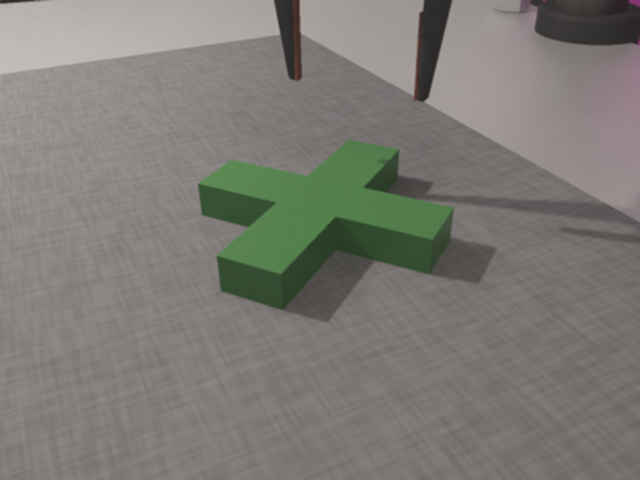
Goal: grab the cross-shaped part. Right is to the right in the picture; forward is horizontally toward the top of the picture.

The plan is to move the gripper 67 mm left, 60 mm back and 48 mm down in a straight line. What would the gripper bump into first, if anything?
The cross-shaped part
